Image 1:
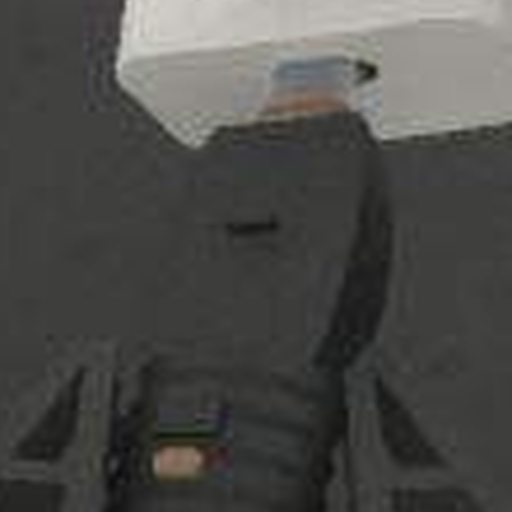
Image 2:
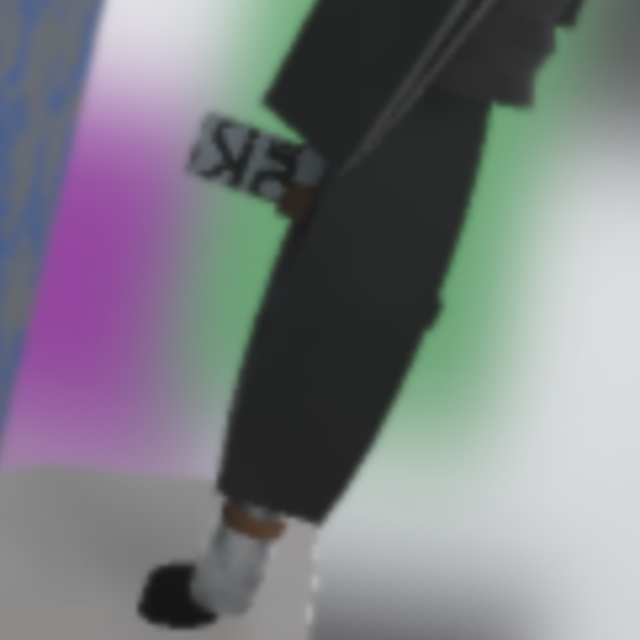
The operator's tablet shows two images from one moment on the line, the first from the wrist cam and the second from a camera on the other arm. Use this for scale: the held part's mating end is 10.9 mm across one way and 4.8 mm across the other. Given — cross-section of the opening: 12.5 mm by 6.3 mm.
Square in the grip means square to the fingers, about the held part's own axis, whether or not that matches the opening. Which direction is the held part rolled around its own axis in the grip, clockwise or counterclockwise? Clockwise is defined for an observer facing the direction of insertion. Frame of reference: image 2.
counterclockwise
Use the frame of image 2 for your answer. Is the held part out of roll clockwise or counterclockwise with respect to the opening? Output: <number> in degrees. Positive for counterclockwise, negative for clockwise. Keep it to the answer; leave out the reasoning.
1.6
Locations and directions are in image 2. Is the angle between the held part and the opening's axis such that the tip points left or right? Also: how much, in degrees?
left, 17.1 degrees
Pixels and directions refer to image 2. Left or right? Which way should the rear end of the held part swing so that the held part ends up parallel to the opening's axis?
left
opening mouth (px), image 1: [328, 75]
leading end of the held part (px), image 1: [315, 71]
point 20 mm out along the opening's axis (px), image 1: [320, 227]
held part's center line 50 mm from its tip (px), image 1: [232, 432]
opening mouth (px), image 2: [183, 594]
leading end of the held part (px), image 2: [220, 585]
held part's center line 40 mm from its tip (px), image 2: [407, 130]
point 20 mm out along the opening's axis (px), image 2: [197, 364]
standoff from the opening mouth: 0.8 mm
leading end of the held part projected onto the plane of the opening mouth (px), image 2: [219, 594]
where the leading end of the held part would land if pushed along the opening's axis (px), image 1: [316, 65]
